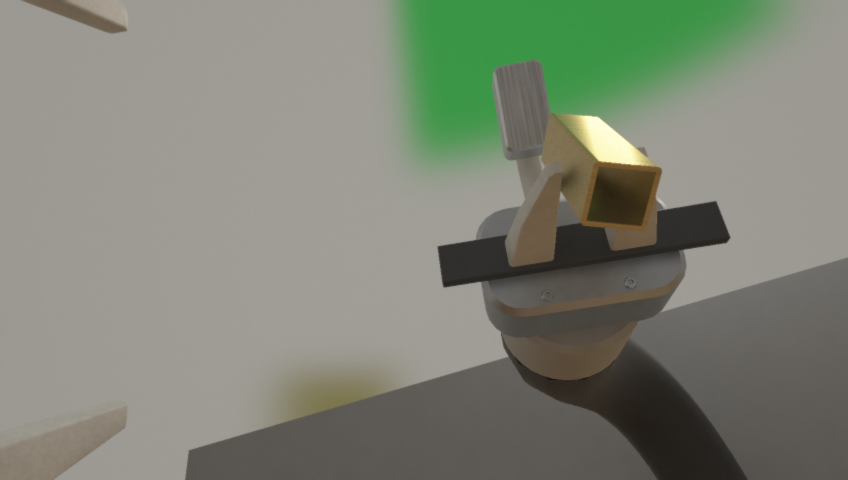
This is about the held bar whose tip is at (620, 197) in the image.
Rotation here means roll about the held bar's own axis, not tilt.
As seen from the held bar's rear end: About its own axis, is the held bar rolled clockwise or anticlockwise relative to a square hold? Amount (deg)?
16° anticlockwise
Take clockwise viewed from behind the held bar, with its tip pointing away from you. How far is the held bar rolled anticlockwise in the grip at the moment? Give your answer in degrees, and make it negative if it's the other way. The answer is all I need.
16
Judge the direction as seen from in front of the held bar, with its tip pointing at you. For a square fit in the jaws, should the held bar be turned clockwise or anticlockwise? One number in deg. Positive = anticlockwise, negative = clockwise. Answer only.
16
